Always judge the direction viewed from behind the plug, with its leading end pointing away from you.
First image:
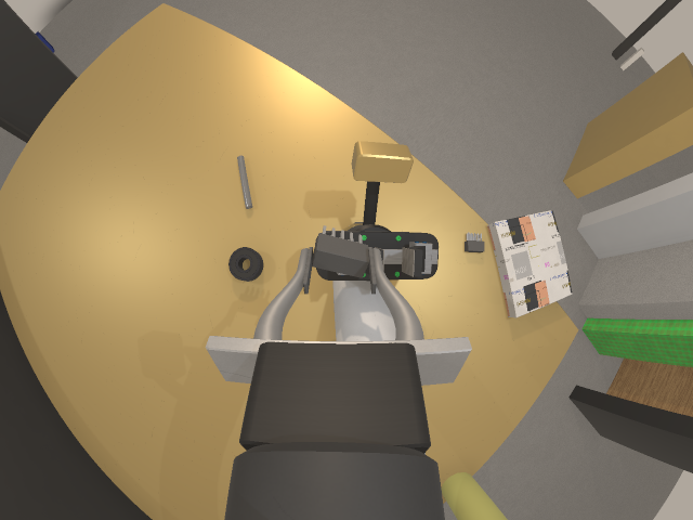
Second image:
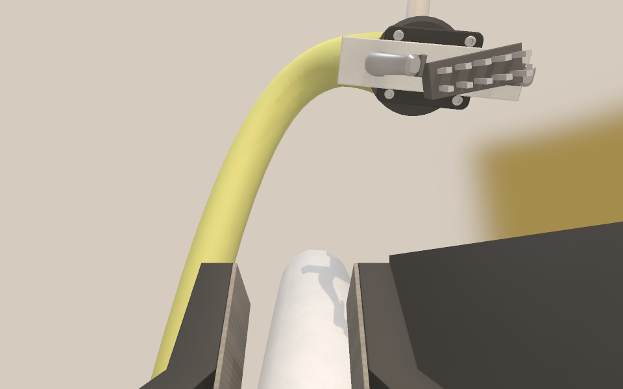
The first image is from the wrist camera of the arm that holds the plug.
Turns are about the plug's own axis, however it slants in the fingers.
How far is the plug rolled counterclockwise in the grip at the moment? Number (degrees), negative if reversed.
-16.9
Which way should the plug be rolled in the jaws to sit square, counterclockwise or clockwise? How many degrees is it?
Counterclockwise, 16.9°
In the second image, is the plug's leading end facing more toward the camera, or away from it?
Toward
